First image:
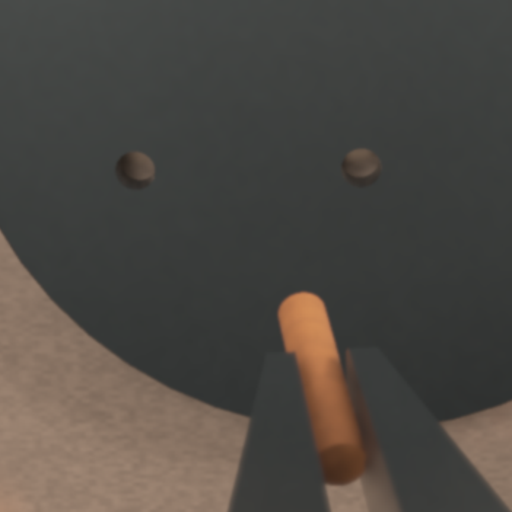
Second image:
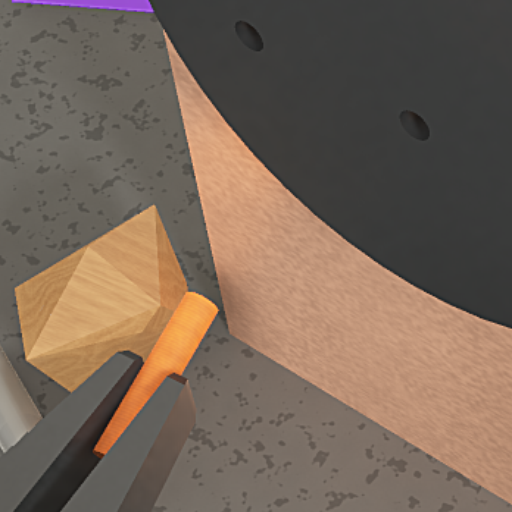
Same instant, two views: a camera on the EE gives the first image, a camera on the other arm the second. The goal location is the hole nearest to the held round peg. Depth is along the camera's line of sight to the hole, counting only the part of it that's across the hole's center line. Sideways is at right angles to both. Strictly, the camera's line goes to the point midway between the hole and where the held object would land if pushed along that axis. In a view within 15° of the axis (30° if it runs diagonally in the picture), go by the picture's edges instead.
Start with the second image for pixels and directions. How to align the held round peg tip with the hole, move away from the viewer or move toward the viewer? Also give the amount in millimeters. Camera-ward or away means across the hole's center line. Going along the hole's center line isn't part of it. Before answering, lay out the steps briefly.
The second image: leading end at (202, 302), hole at (414, 125)
The first image: leading end at (301, 312), hole at (361, 168)
Let g be the gap along the axis, d the offset away from the second image's camera, and s the offset to the right in the second image
s ≈ -5.5 mm
In the second image it looks 42.7 mm out along the axis: 0.84 g + 0.55 d + 0.01 s = 42.7
In the first image it looks 16.5 mm out along the axis: 0.29 g + 0.78 d + 0.56 s = 16.5
Solving: g = 45.6 mm, d = 8.2 mm
=> 8.2 mm toward

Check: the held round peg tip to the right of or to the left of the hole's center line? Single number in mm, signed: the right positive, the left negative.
-5.5

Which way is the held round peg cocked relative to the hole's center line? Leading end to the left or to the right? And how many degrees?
12° left

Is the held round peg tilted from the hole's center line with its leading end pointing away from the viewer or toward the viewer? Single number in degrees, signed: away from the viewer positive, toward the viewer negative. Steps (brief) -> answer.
If it were straight, the held round peg would be seen about 68° from end-on
It's seen about 73° from end-on
Its rear end leans 73 - 68 = 5° away from the viewer, so its leading end points toward the viewer
=> -5
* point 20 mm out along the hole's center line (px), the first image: (366, 209)
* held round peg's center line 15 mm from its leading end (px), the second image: (155, 382)
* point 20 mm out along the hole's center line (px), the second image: (342, 203)
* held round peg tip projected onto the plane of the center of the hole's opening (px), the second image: (372, 121)
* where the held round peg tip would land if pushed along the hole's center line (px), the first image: (303, 198)

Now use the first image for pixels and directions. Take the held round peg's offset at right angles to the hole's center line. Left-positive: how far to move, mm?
-9.0 mm

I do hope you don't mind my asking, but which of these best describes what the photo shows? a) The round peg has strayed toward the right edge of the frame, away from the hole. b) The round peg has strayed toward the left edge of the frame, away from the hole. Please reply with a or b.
b
